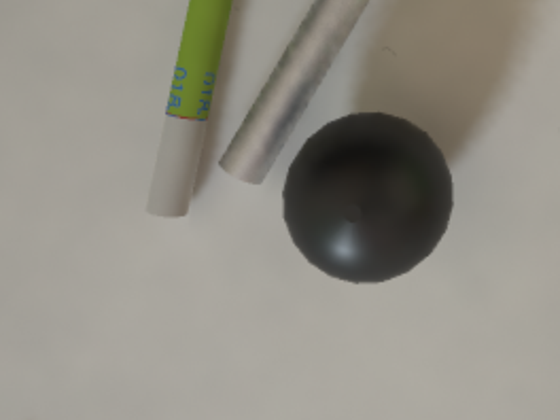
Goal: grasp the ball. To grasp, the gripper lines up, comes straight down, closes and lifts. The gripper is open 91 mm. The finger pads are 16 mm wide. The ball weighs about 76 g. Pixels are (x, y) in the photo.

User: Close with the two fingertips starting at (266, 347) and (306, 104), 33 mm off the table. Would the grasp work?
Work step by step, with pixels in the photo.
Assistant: Way in: clear.
The fingers overlap it by 22 mm from their tips.
They only catch its edge, so the first finger pushes it aside.
Answer: No
